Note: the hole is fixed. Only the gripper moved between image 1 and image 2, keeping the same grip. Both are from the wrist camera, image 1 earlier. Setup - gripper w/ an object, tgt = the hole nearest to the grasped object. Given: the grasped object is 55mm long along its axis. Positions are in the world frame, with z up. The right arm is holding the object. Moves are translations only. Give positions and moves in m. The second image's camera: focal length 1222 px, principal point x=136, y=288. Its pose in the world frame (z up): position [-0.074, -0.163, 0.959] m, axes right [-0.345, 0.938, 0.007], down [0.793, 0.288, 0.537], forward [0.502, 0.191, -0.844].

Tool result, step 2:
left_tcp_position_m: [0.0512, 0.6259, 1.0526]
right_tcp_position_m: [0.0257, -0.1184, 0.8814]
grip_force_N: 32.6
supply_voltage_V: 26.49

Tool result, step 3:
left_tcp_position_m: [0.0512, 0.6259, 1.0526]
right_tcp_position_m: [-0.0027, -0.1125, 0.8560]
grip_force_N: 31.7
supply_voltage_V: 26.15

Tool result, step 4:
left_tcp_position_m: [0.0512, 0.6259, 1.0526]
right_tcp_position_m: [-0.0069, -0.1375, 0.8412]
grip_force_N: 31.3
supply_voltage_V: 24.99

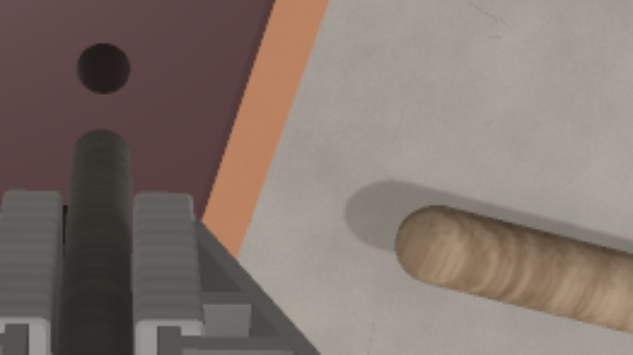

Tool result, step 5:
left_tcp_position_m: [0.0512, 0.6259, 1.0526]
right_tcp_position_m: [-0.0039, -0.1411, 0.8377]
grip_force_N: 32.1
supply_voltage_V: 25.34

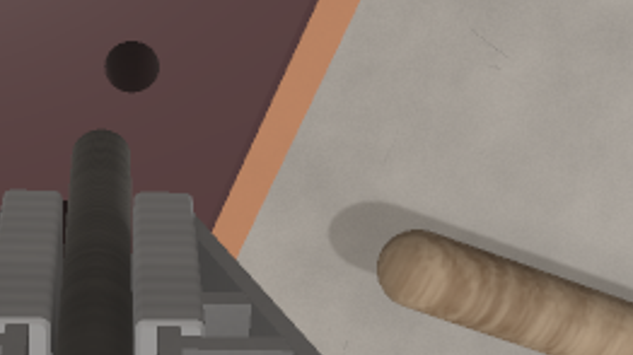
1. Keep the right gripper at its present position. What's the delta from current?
[0.0000, 0.0000, 0.0000]

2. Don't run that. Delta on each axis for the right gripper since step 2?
[-0.0296, -0.0227, -0.0437]
